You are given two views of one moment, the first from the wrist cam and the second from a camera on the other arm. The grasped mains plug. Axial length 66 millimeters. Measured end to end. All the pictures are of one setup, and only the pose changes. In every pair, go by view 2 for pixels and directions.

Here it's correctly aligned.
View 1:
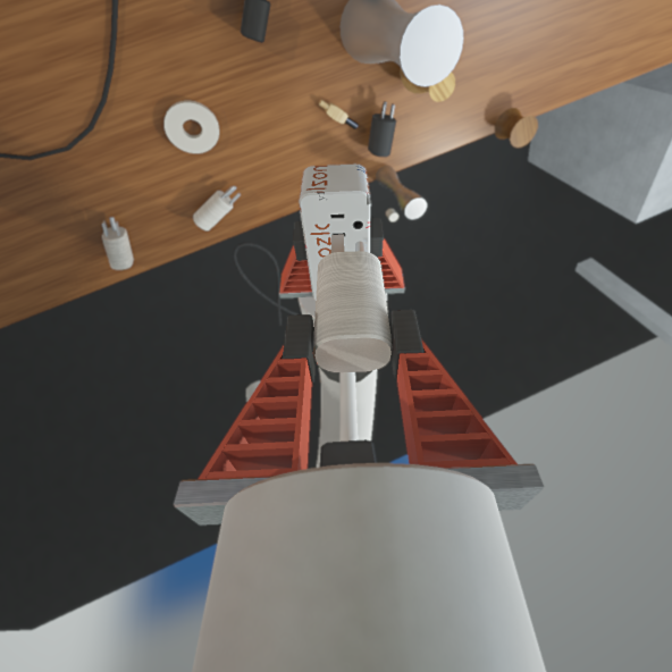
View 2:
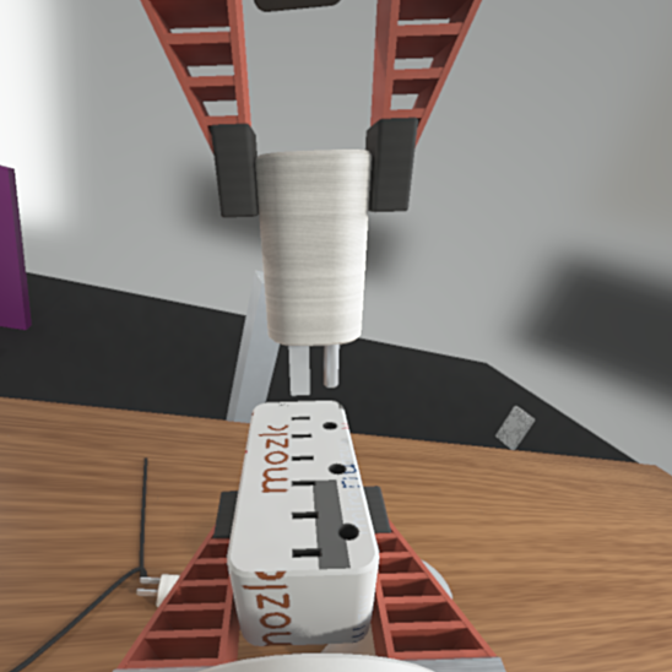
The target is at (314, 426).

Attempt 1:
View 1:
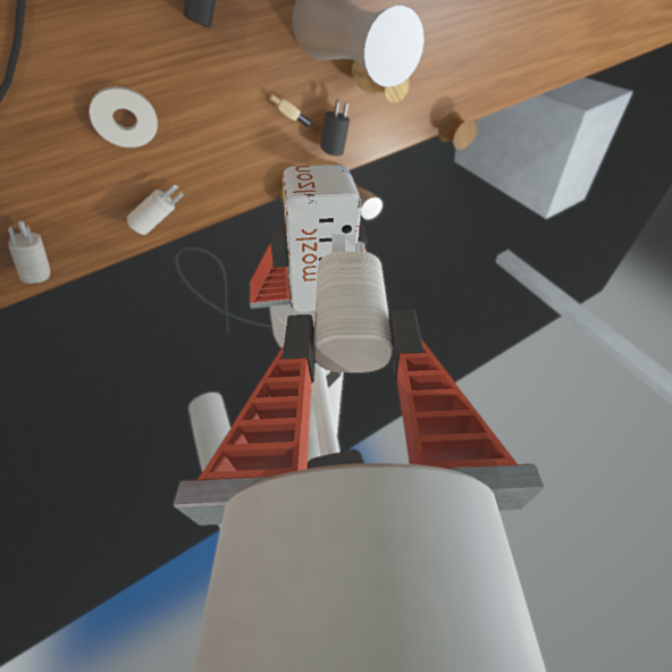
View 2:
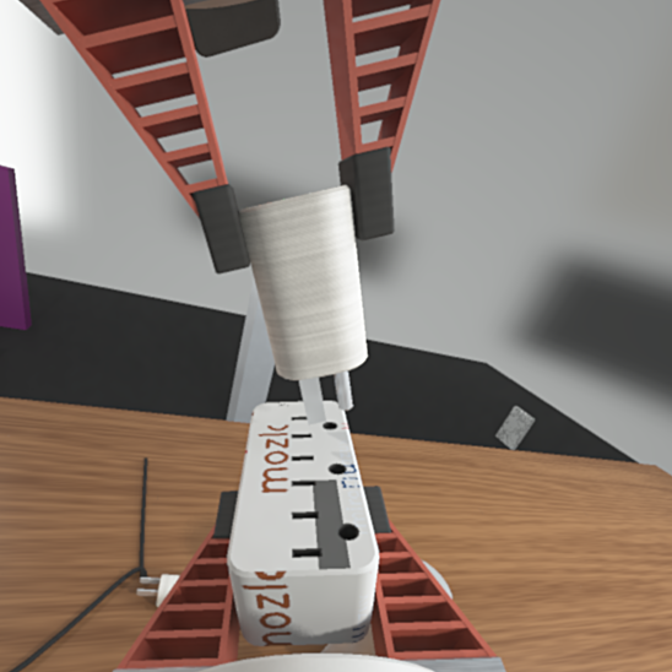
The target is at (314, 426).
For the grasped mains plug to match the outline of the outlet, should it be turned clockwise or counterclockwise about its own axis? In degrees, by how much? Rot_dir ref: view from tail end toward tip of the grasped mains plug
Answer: 2° clockwise
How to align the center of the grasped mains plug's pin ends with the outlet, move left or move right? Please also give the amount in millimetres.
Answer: 5.5 mm left

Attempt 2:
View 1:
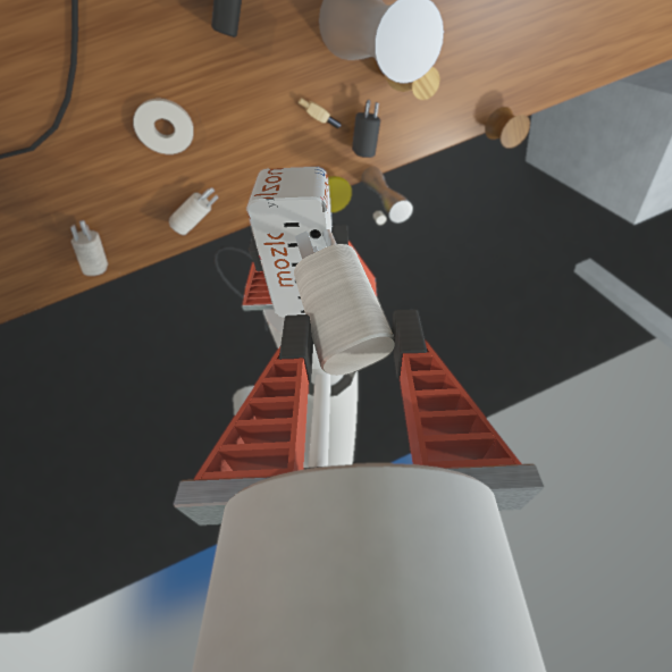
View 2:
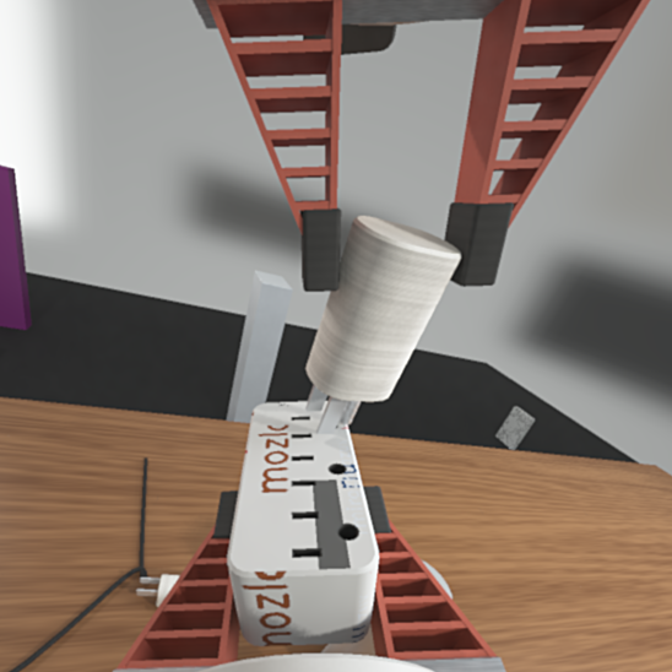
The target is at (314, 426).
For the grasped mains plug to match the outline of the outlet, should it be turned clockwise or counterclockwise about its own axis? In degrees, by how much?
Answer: 18° clockwise
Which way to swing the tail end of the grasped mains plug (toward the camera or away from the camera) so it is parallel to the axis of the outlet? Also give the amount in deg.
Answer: 8° away
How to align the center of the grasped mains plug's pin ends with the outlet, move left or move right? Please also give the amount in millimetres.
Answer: 6.1 mm left

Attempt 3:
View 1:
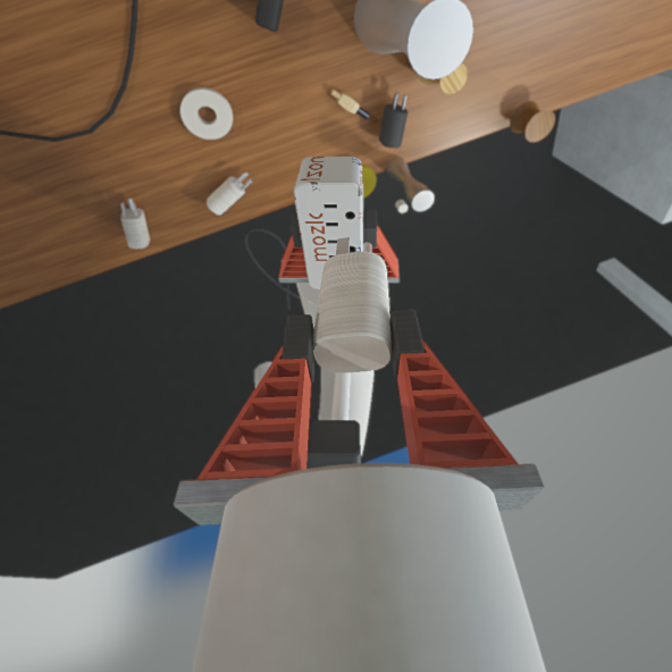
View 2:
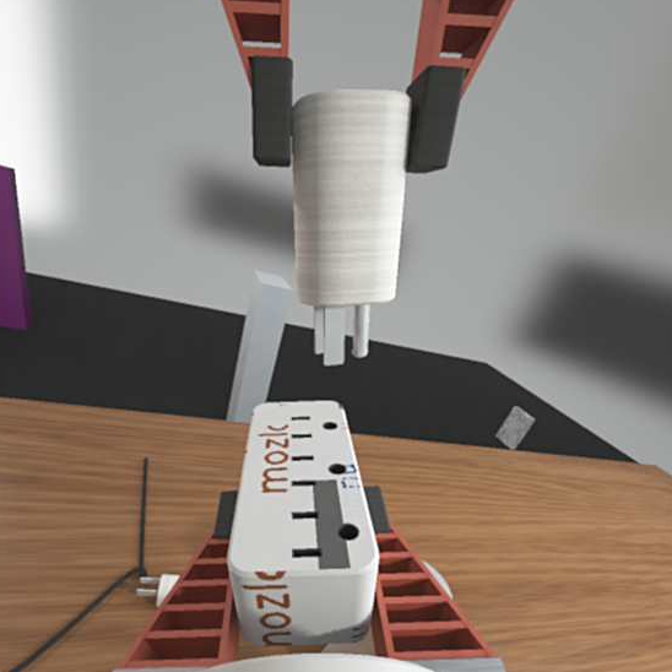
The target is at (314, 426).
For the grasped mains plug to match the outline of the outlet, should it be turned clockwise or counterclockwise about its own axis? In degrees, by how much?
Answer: 10° clockwise
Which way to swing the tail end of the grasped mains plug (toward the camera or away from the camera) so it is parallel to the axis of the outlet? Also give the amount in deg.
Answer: 3° toward
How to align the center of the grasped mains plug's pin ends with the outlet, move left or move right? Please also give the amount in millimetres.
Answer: 9.8 mm left

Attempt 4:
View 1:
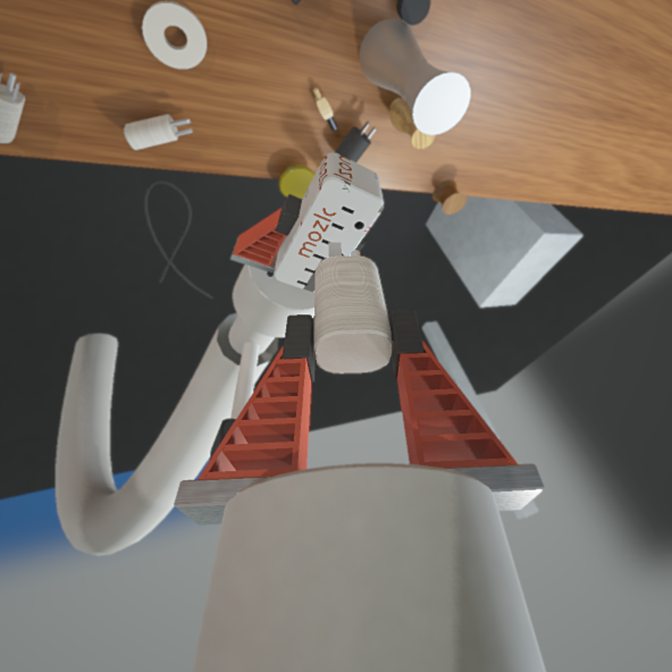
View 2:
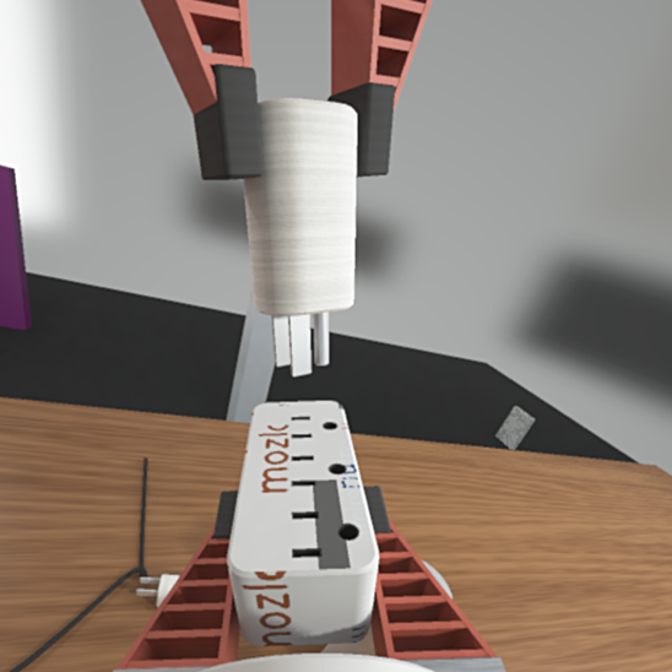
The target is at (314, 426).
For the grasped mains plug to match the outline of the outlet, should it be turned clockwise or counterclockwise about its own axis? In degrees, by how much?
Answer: 25° clockwise
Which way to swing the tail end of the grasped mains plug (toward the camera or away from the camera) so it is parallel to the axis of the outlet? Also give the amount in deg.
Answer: 6° toward
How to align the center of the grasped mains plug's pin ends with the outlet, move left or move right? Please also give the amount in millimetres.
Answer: 2.6 mm right
